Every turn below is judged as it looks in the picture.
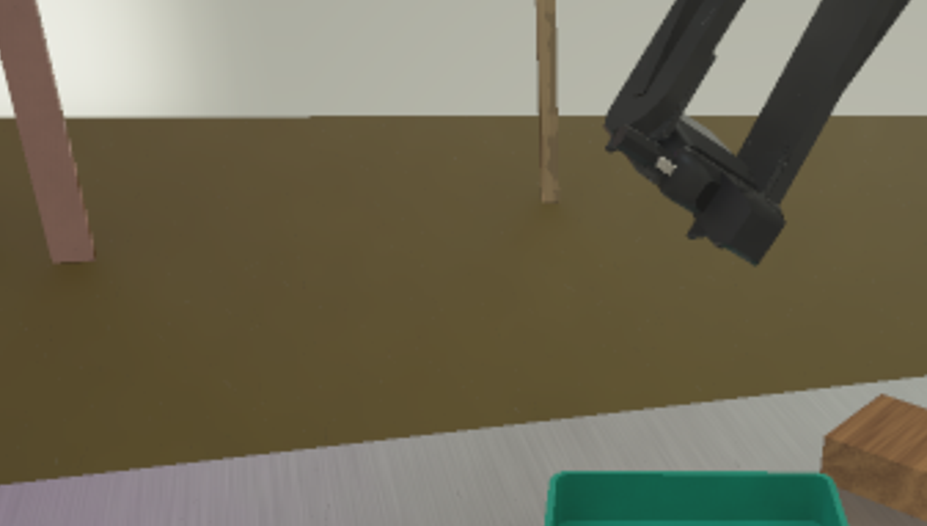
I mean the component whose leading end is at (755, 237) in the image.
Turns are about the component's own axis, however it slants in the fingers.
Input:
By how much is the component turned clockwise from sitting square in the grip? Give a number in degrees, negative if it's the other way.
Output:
-15.4
